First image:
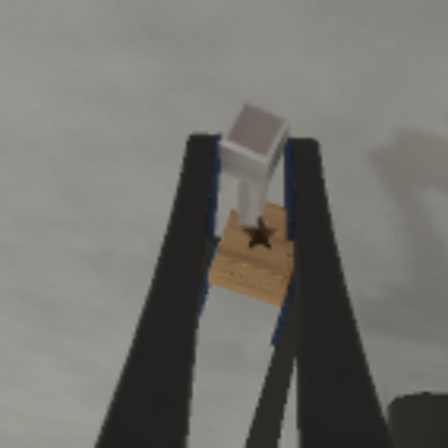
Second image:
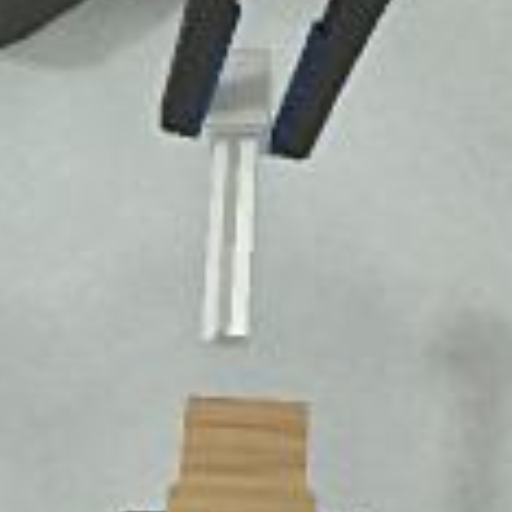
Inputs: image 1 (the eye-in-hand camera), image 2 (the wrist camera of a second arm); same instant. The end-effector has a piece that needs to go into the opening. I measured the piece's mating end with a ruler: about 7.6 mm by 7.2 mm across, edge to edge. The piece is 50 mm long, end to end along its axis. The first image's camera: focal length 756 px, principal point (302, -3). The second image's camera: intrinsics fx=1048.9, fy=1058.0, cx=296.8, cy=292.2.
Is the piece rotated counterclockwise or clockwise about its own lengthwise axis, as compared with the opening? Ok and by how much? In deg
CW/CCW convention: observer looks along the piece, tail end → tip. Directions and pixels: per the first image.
6.5° clockwise
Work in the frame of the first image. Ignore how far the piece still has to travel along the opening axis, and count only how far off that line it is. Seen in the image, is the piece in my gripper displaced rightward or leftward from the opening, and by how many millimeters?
Leftward, 3 mm
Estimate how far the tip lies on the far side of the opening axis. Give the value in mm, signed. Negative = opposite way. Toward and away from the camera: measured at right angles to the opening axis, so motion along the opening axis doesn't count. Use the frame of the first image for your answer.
1
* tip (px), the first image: (248, 214)
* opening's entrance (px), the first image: (260, 233)
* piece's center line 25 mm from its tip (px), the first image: (251, 177)
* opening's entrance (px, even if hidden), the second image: (245, 412)
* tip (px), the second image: (227, 342)
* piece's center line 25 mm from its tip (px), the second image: (235, 196)
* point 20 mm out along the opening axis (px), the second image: (252, 290)
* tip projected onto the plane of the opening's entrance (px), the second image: (222, 411)
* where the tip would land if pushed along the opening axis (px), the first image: (247, 228)
